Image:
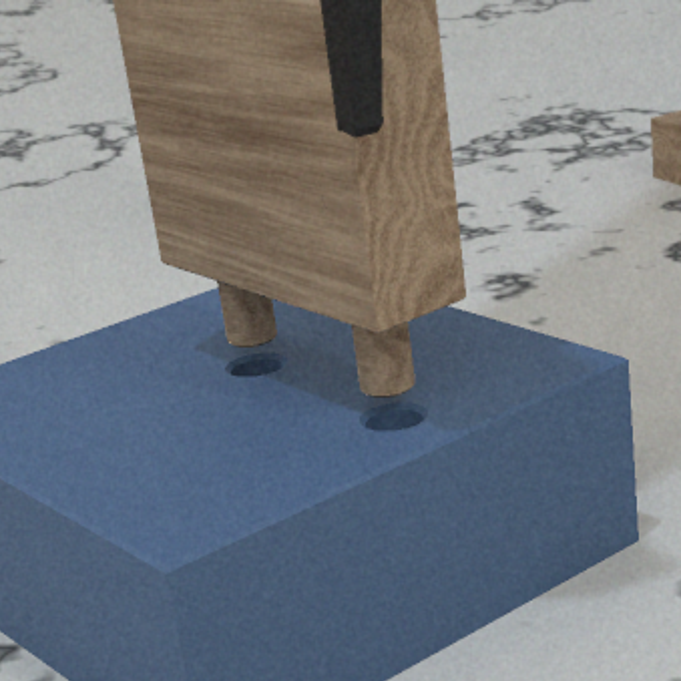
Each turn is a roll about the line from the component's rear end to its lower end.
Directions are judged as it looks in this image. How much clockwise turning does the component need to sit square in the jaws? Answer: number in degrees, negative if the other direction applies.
16.9
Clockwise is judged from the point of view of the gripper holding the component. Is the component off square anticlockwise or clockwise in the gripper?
anticlockwise
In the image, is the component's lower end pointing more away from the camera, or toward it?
away
